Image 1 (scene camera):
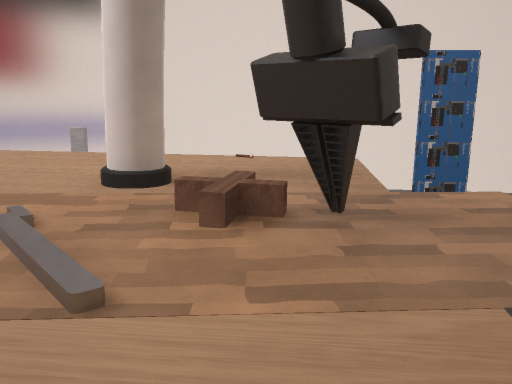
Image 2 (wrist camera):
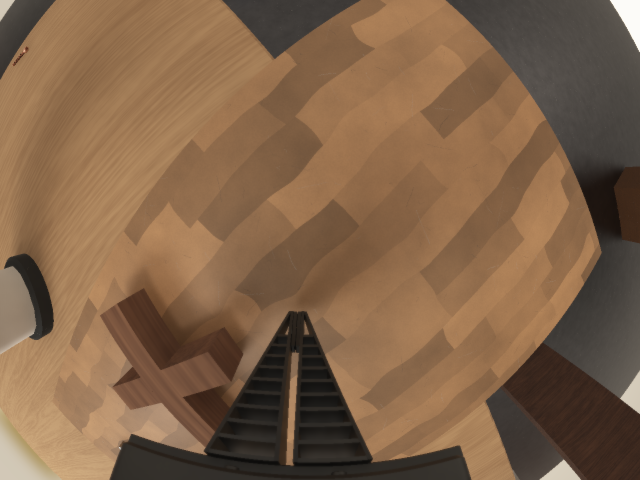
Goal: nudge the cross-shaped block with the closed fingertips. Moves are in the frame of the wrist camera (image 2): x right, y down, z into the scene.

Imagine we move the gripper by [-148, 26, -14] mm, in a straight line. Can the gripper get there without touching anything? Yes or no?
No

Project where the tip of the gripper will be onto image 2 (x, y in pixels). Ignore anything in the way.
[99, 335]

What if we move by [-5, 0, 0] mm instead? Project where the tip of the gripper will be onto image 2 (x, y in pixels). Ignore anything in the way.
[289, 314]
